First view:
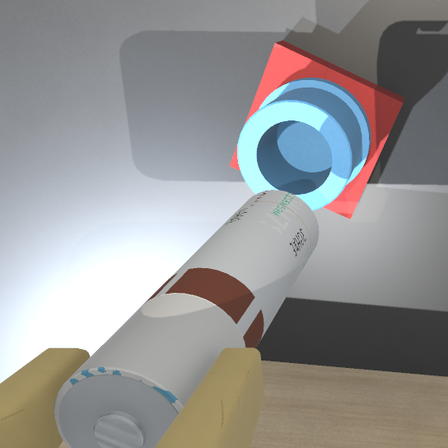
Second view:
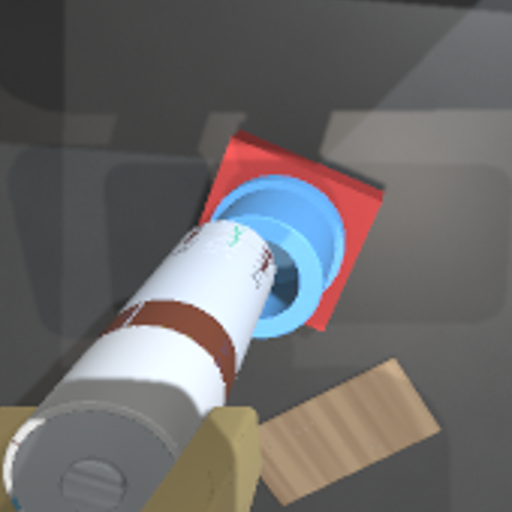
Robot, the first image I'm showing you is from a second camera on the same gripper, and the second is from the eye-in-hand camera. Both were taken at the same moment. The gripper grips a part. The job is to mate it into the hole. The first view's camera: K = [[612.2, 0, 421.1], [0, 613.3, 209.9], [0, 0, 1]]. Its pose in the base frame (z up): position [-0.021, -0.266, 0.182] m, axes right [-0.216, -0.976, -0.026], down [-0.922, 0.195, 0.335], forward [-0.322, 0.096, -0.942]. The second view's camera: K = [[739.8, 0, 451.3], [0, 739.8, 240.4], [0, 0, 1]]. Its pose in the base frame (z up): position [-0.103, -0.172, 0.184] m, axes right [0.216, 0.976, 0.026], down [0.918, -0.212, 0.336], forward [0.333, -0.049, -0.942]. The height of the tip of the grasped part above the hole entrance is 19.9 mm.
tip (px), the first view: (279, 227)
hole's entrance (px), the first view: (294, 158)
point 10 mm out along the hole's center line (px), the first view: (284, 169)
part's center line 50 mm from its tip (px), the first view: (177, 359)
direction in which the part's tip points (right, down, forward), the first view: [0.09, -0.36, 0.93]
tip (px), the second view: (225, 267)
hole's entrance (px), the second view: (256, 279)
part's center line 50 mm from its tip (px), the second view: (141, 406)
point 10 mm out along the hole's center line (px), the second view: (245, 298)
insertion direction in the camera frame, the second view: [-0.03, -0.34, 0.94]
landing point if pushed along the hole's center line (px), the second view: (250, 232)
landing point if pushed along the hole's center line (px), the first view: (298, 199)
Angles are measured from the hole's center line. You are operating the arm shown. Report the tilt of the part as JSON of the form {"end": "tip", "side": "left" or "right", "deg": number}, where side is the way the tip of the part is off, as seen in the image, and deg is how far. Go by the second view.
{"end": "tip", "side": "left", "deg": 3}
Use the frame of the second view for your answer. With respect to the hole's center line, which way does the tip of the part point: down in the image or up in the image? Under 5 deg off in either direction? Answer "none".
none
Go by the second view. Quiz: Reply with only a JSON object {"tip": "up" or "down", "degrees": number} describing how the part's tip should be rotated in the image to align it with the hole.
{"tip": "up", "degrees": 2}
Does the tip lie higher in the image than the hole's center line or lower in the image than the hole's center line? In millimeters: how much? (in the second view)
higher, 10.8 mm
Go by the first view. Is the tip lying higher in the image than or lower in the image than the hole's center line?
lower
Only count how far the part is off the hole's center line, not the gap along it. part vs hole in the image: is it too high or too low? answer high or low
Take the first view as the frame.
low
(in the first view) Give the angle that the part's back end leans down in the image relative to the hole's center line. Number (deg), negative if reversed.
2
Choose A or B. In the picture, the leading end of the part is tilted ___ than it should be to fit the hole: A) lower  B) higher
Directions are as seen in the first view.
B
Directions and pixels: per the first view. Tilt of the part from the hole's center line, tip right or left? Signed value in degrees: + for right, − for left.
3
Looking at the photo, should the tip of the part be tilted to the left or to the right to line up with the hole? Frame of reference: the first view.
To the left.
